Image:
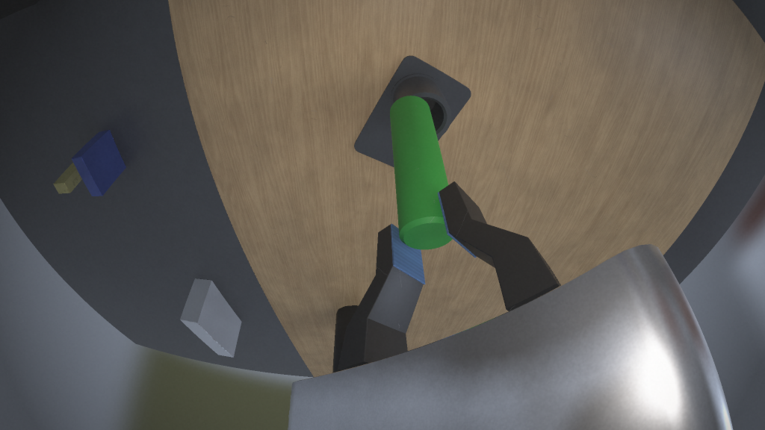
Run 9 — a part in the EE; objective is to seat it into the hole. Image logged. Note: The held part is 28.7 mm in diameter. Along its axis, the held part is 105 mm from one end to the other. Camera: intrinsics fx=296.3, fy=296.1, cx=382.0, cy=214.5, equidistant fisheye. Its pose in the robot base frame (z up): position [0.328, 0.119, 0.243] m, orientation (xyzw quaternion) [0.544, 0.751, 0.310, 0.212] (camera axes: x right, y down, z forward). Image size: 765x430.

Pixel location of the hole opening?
(424, 118)

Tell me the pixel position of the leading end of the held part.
(409, 111)

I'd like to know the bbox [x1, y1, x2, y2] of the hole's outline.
[403, 99, 444, 136]

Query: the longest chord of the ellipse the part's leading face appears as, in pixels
34

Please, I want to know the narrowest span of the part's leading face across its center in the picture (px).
28

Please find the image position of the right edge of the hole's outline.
(443, 113)

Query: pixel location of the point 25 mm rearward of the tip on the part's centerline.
(413, 132)

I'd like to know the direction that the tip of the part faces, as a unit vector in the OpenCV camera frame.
[-0.03, -0.81, 0.59]

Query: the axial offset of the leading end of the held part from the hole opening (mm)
3.7

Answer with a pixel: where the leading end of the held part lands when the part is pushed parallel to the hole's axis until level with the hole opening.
(409, 109)

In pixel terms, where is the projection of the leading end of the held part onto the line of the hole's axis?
(424, 120)

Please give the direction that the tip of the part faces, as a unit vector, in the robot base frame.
[-0.16, -0.06, -0.98]

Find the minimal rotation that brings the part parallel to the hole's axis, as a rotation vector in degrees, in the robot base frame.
[4, -9, 0]

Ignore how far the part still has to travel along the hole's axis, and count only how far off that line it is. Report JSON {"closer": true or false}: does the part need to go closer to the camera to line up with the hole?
{"closer": false}

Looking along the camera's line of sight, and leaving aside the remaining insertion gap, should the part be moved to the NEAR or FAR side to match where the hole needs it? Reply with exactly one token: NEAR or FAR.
FAR

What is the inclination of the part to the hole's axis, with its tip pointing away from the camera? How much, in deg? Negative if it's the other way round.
-10

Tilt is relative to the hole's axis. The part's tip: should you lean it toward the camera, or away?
away

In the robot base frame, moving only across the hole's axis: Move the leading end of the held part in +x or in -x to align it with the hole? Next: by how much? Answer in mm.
3.5 mm +x

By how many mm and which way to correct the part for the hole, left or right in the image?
8.6 mm right

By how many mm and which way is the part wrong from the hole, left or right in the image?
8.6 mm left

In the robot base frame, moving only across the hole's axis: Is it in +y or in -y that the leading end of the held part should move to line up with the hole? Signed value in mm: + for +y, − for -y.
13.2
